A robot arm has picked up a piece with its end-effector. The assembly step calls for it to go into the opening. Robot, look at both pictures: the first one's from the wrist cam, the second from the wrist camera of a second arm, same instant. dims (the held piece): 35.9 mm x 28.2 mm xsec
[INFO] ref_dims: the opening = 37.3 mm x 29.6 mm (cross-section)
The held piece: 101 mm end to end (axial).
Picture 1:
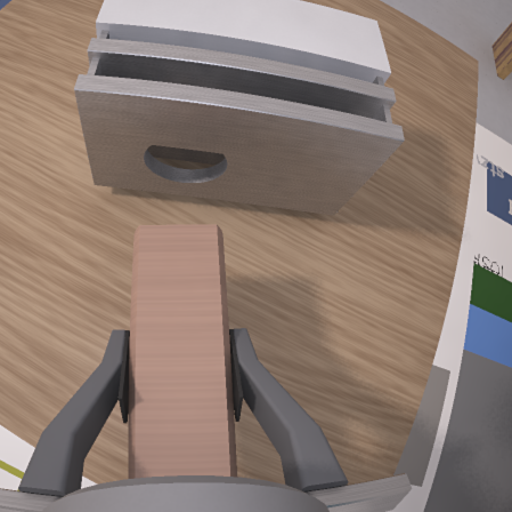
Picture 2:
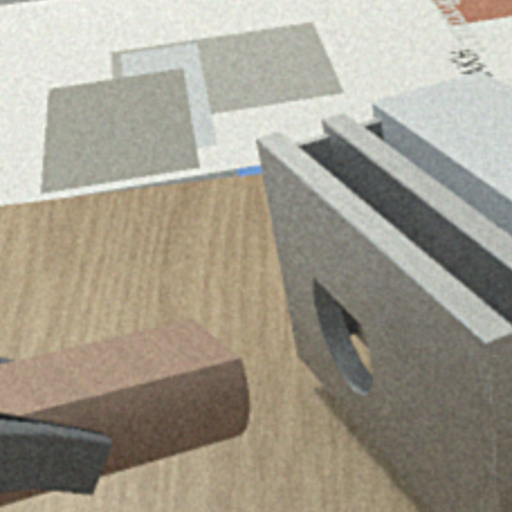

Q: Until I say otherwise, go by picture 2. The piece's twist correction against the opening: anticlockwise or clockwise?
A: The twist correction is clockwise.

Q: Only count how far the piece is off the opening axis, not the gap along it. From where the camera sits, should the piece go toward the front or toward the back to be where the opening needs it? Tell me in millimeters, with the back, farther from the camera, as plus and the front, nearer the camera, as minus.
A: +2 mm

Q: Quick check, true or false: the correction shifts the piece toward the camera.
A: False

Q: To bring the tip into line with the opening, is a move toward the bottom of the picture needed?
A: yes

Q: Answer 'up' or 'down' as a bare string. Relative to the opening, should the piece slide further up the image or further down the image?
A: down

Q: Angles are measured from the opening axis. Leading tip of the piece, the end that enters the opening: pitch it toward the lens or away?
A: Toward the lens
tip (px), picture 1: (178, 238)
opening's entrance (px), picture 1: (185, 162)
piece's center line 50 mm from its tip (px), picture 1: (180, 361)
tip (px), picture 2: (219, 372)
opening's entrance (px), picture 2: (342, 333)
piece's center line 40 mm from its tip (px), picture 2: (73, 410)
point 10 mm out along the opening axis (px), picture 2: (309, 344)
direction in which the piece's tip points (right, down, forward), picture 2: [0.81, -0.28, 0.52]
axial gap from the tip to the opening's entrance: 37 mm
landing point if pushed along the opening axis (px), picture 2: (342, 328)
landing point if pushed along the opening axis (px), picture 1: (187, 160)

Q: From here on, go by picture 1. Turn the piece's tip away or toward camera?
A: toward

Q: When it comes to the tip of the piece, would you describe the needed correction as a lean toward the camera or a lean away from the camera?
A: Toward
